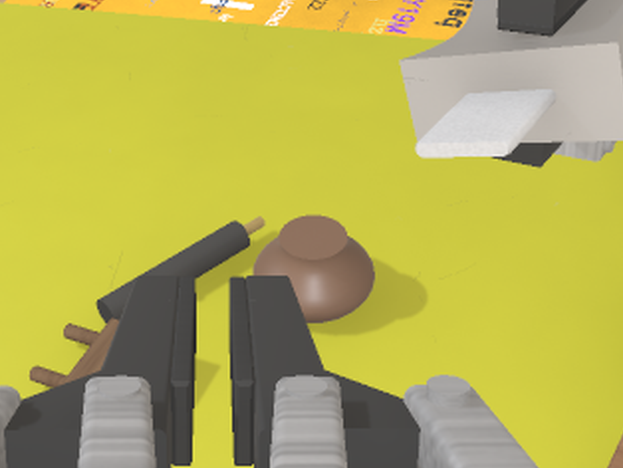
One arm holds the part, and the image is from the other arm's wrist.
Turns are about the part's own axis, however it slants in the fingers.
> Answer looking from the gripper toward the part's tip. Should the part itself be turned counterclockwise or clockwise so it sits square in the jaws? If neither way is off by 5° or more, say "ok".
Counterclockwise
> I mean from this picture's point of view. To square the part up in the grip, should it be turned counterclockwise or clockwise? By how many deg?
13° clockwise
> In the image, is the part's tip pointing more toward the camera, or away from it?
Toward
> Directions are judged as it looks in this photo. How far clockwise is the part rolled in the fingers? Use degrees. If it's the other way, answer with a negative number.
-13
